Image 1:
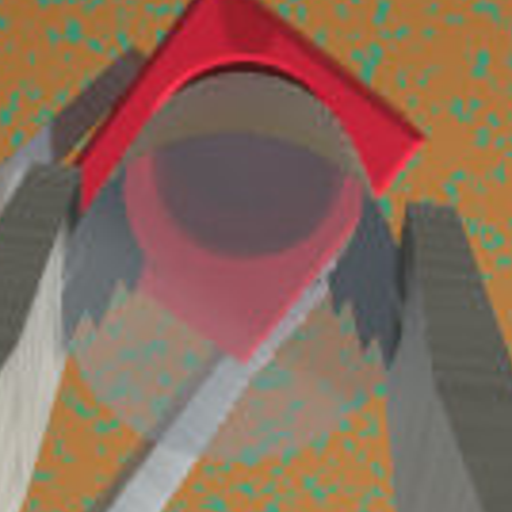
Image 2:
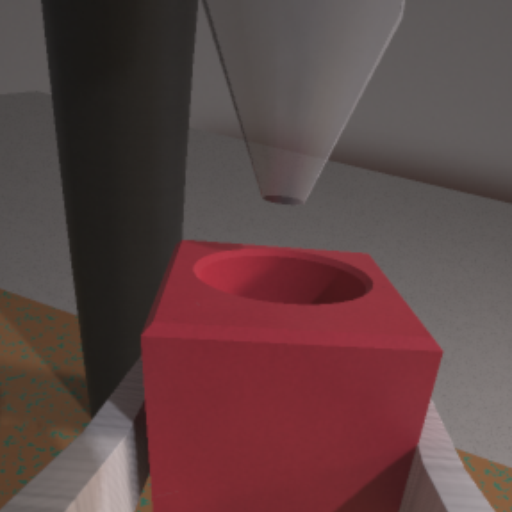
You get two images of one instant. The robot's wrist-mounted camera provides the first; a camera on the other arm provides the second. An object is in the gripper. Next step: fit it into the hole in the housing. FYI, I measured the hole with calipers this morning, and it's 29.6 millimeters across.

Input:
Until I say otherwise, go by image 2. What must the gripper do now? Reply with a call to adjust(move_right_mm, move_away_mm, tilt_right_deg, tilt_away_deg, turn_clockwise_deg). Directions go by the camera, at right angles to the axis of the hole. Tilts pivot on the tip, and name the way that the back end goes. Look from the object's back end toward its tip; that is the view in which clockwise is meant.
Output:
adjust(1.2, -2.3, -1, 1, 0)
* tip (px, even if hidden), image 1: (247, 155)
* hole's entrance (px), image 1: (244, 159)
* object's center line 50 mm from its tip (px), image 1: (239, 243)
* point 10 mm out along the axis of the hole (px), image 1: (242, 170)
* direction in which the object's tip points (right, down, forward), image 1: [-0.01, -0.28, 0.96]
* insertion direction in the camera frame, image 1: [-0.01, -0.27, 0.96]
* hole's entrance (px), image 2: (284, 273)
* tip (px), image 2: (283, 200)
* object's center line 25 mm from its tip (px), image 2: (300, 14)
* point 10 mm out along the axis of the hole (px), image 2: (289, 213)
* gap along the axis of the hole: 11.6 mm
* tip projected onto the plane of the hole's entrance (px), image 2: (278, 268)
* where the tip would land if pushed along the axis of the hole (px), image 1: (248, 143)
